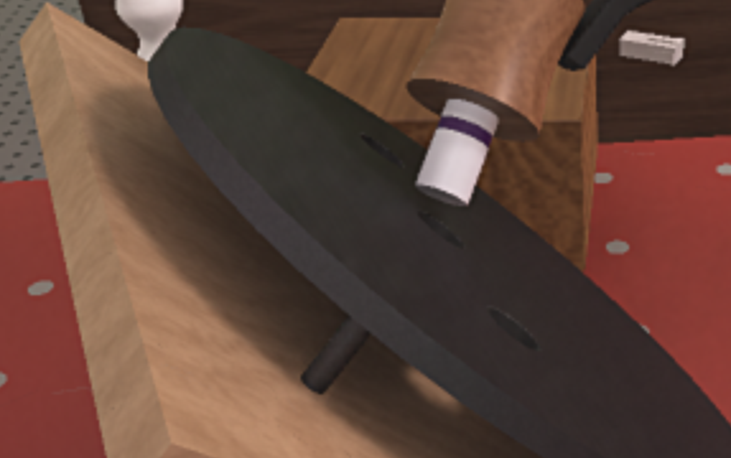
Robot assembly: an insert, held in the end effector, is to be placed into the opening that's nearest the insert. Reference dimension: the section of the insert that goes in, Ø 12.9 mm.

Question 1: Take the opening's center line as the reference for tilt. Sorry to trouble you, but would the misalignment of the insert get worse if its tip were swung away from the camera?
No
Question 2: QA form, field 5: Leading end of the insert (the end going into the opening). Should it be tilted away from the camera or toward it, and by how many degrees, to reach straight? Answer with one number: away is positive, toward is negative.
21°
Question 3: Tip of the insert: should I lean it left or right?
Left.
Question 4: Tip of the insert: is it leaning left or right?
Right.
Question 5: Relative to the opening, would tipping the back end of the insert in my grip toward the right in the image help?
Yes
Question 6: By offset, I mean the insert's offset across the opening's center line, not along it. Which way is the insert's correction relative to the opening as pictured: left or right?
Right
